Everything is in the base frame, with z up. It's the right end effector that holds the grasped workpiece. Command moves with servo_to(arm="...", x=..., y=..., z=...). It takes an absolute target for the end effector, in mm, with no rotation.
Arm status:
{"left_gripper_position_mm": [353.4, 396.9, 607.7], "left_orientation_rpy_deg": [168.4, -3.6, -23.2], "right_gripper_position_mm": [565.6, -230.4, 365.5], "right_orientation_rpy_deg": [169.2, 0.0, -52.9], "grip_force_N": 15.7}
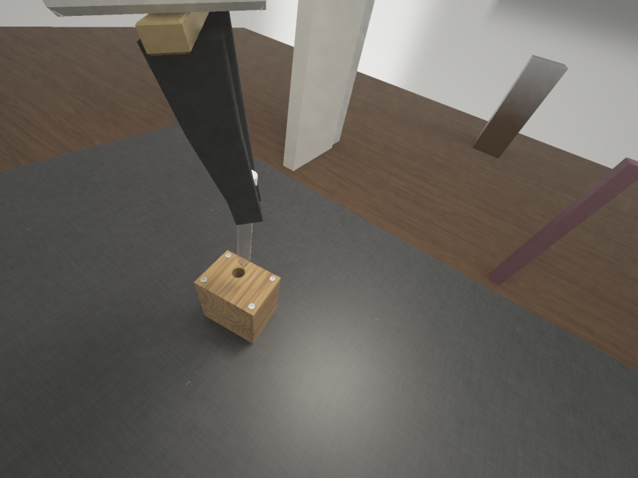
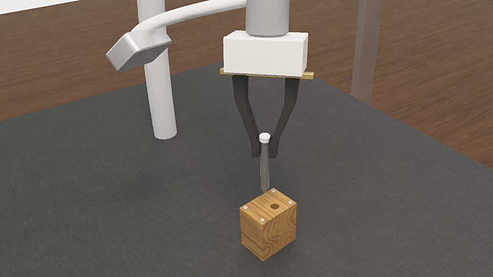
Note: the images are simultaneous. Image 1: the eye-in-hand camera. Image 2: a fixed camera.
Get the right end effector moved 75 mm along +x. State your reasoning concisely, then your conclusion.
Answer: Now at [565.6, -230.4, 365.5]
Move by [75.0, 0.0, 0.0]
x: 565.6 + 75.0 = 640.6
y: -230.4 + 0.0 = -230.4
z: 365.5 + 0.0 = 365.5
=> servo_to(arm="right", x=640.6, y=-230.4, z=365.5)
